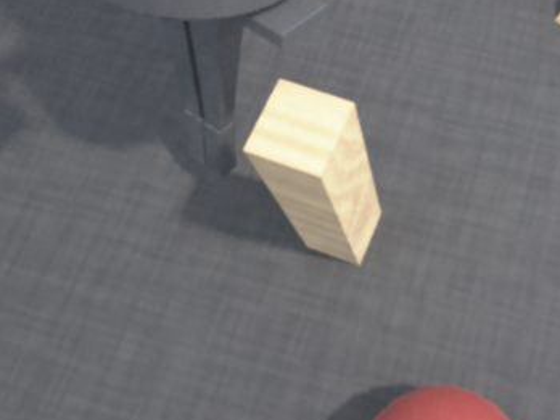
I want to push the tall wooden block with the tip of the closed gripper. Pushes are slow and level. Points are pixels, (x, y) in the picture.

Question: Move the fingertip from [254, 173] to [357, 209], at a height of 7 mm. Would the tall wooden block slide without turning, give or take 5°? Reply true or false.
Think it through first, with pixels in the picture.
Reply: In the picture, it goes mostly right.
The center of mass is at [326, 188]. Projected to the push's height, it's at [342, 225].
The push's line passes above the center of mass.
Pushing right, above the center of mass, turns it clockwise.
Answer: false
